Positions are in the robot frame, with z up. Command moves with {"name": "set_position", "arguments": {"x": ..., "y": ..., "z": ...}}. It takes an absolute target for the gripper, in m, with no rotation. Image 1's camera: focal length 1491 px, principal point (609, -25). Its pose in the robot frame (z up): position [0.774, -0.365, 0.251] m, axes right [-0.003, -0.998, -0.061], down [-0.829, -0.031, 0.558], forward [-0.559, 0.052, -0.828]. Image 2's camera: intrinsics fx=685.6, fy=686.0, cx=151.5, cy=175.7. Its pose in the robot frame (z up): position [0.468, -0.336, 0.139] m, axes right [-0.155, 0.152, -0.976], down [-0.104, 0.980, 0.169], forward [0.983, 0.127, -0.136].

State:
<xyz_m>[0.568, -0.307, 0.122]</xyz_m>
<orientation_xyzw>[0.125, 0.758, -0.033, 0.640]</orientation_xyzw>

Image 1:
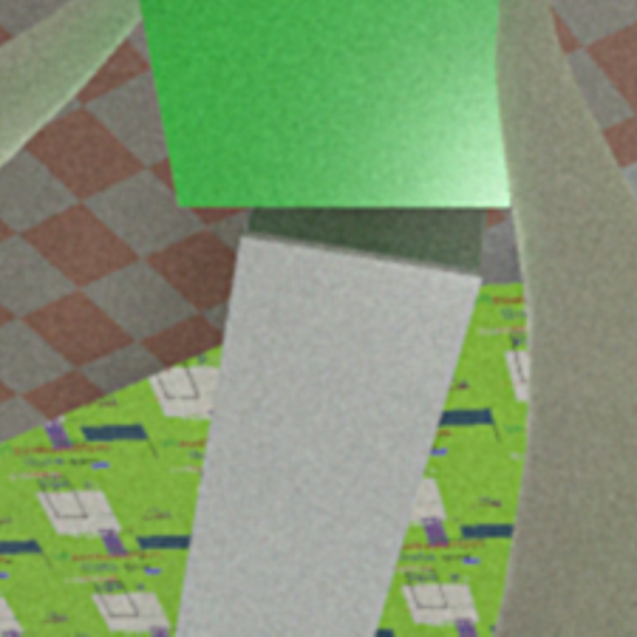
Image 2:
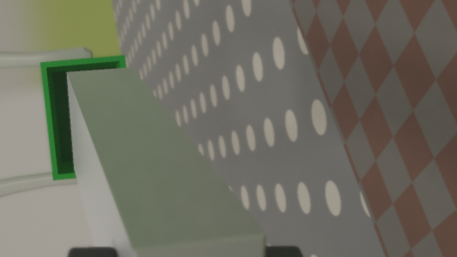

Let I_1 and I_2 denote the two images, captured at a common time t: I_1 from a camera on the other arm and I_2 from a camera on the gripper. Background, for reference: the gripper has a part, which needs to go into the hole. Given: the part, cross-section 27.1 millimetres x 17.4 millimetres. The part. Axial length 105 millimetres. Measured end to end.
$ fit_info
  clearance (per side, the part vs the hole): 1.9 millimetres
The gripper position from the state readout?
[0.568, -0.307, 0.122]
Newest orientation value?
[0.125, 0.758, -0.033, 0.640]
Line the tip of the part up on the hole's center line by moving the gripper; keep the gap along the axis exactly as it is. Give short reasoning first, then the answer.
Now at [0.568, -0.307, 0.122]
Move by [0.000, 0.000, 0.003]
x: 0.568 + 0.000 = 0.568
y: -0.307 + 0.000 = -0.307
z: 0.122 + 0.003 = 0.125
Answer: {"name": "set_position", "arguments": {"x": 0.568, "y": -0.307, "z": 0.125}}
